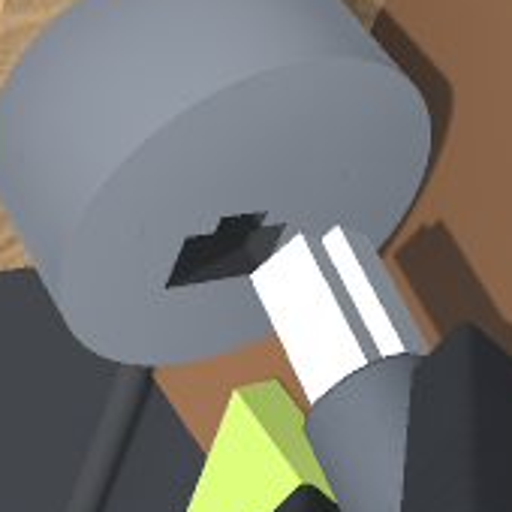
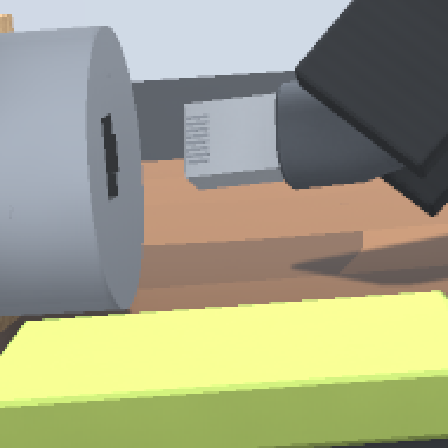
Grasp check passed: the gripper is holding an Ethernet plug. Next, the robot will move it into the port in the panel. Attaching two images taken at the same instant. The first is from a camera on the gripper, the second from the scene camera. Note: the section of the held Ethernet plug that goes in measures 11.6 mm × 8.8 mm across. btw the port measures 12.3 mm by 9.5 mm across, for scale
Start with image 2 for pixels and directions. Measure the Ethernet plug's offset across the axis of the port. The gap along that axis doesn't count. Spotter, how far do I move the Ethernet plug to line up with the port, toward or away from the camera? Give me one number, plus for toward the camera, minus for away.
+9.1 mm
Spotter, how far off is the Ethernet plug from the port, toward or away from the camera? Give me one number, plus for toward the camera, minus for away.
-9.1 mm
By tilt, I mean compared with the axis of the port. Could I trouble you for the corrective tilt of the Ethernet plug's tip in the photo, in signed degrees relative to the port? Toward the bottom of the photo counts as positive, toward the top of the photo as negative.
-2°
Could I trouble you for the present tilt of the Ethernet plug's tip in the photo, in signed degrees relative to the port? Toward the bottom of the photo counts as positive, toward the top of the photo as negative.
+2°
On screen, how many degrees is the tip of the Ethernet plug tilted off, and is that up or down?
2°, down
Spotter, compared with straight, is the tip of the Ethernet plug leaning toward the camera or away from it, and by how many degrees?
Away from the camera, 8°
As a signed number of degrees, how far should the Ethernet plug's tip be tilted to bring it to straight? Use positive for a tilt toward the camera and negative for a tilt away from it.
+8°
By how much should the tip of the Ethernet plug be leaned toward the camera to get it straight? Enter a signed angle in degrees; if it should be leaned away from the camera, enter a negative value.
8°
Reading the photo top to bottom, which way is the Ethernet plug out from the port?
Toward the top
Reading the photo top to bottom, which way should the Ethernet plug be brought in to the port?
Toward the bottom
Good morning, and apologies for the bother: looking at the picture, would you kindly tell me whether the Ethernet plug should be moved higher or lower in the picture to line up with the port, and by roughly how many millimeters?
Lower, by 0.7 mm
